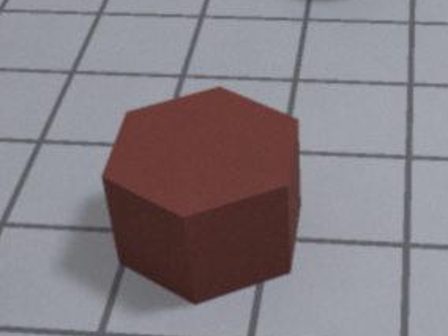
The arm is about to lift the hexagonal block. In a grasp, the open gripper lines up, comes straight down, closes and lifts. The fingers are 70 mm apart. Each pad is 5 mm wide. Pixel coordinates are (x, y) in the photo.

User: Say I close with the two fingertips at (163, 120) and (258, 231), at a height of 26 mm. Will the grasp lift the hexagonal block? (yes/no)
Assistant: yes
